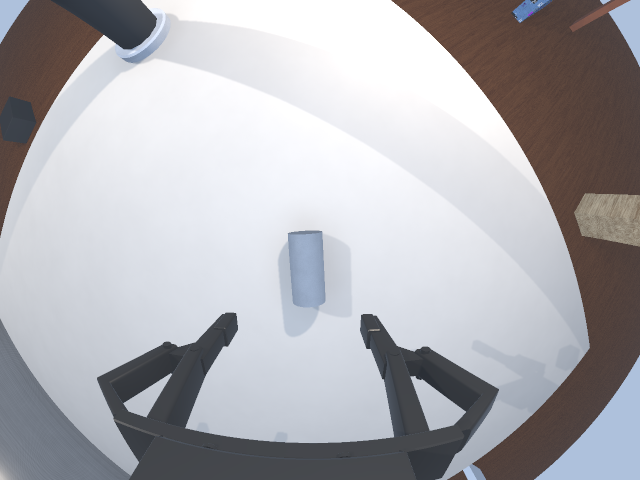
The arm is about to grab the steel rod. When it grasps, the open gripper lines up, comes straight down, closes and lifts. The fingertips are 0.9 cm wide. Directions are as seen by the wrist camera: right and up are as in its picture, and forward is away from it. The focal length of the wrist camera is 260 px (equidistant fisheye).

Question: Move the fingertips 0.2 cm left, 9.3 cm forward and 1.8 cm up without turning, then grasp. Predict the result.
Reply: The fingers miss it, and close on air.

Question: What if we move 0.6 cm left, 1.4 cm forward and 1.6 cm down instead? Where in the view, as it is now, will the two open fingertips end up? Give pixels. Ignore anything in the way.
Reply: [236, 337] and [347, 339]

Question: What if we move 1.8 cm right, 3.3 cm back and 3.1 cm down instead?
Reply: [257, 396] and [400, 393]

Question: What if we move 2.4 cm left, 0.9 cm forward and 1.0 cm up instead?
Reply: [207, 300] and [320, 304]

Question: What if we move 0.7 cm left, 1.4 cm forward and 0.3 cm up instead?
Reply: [233, 311] and [346, 312]
